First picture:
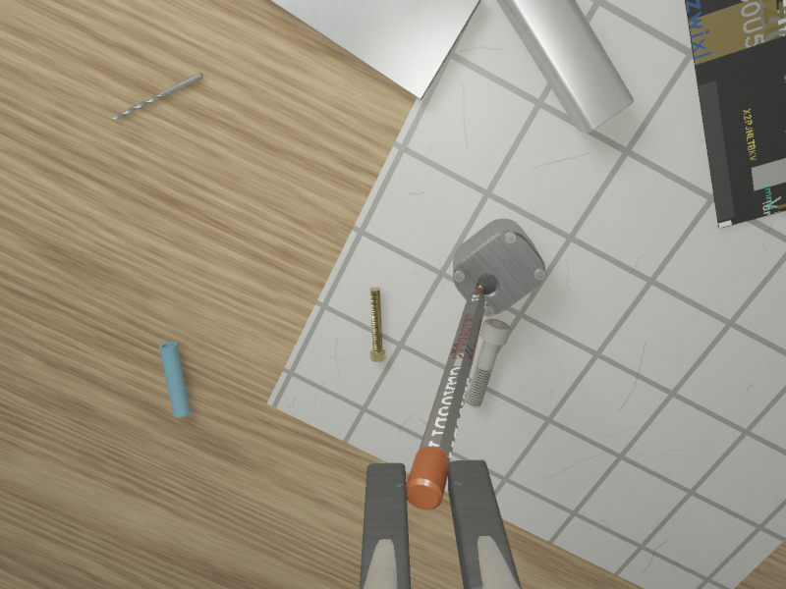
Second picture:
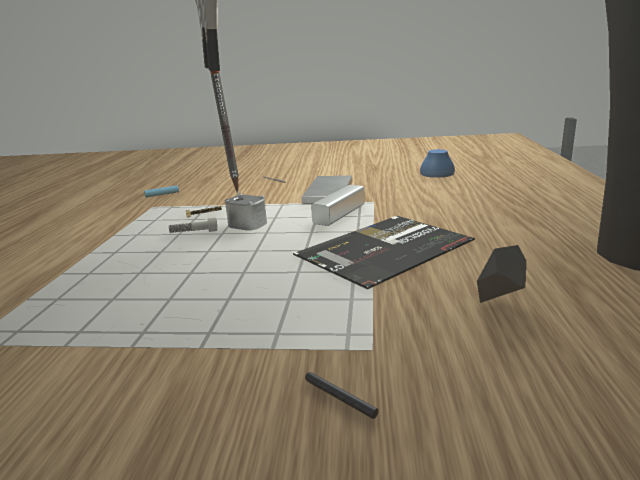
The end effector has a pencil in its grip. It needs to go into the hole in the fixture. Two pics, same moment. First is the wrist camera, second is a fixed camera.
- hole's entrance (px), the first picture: (487, 285)
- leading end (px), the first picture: (480, 286)
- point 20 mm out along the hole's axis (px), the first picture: (489, 299)
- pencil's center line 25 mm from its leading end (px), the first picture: (475, 305)
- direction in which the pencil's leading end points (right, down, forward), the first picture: [0.24, -0.36, 0.90]
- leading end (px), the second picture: (238, 195)
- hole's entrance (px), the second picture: (238, 198)
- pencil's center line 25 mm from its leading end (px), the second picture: (234, 174)
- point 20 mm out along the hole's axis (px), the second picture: (236, 182)
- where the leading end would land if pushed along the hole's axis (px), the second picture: (238, 198)
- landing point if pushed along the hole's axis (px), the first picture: (480, 284)
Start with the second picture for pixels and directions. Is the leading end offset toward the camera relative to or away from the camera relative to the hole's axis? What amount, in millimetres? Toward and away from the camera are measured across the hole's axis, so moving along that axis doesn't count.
3.4 mm away
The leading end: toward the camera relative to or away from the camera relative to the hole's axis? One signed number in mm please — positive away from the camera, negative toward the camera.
+3.4
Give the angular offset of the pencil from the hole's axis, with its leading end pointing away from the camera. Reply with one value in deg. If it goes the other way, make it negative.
-8
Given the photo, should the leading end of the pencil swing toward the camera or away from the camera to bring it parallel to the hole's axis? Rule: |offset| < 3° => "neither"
away
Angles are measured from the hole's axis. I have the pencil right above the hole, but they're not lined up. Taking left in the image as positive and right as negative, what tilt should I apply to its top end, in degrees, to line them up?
-4°
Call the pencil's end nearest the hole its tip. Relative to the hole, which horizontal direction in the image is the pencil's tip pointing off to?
Right
